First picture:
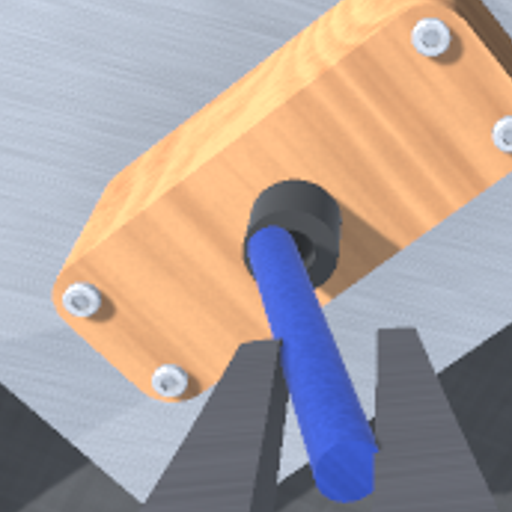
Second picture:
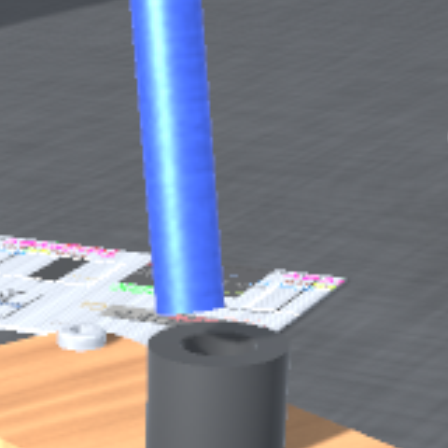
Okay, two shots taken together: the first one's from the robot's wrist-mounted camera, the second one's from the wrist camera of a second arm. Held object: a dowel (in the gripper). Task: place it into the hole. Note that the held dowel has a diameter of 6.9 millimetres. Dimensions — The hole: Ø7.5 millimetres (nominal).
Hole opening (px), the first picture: x=290, y=253
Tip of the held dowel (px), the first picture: x=271, y=248
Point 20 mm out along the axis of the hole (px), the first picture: x=279, y=319
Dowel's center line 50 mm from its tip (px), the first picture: x=326, y=405
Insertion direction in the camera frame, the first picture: [-0.09, -0.40, 0.91]
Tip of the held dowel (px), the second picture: x=190, y=309
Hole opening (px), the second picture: x=218, y=343
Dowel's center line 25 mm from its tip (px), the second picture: x=170, y=55
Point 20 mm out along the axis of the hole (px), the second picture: x=225, y=149
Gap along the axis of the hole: 4.4 mm
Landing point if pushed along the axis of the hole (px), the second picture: x=189, y=350
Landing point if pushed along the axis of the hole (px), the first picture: x=274, y=235
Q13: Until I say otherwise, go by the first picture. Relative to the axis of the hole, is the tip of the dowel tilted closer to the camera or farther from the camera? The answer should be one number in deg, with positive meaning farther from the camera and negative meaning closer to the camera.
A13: 8.5
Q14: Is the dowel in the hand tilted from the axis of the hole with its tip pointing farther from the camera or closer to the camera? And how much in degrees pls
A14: Farther, 8.5 deg
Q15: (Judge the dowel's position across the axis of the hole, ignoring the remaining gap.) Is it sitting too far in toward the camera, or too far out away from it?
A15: Too far in toward the camera
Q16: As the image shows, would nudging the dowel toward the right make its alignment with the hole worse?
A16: No
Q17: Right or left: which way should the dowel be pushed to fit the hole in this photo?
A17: It should be pushed to the right.
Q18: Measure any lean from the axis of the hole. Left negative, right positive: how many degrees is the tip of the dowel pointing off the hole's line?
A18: -10.6°
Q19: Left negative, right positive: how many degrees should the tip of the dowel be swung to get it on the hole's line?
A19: 10.6°
